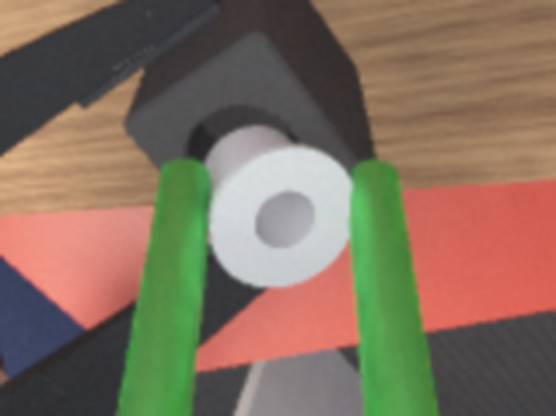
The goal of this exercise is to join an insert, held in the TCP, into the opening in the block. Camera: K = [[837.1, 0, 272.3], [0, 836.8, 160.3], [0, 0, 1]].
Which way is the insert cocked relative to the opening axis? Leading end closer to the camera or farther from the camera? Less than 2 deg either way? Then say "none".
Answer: farther

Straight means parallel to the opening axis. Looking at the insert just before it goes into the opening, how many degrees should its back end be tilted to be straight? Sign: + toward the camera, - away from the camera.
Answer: -6°

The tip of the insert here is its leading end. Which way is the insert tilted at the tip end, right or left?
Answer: Left

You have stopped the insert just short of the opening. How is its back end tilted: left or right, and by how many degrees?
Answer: Right, 18°

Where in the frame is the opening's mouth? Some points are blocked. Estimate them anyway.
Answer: (243, 159)

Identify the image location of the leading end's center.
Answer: (251, 174)

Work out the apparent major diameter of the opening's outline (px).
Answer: 114 px

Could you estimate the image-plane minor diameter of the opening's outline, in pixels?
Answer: 100 px

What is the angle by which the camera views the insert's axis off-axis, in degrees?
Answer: 29 deg

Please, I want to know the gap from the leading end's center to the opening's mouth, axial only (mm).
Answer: 6.4 mm

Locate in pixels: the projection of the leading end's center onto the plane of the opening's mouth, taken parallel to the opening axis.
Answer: (252, 158)

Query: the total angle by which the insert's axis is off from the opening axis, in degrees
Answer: 19 deg
